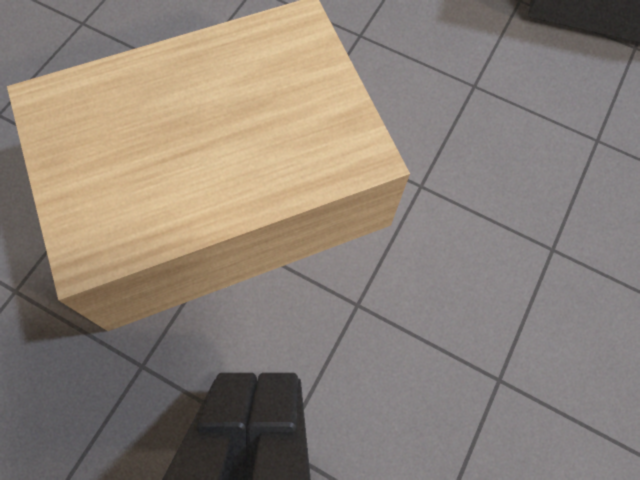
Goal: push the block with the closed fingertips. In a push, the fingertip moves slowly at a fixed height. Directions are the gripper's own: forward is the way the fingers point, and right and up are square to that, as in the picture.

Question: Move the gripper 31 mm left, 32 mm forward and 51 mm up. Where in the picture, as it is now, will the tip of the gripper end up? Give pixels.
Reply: (140, 163)

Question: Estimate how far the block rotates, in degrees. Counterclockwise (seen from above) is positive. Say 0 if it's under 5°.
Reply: -44
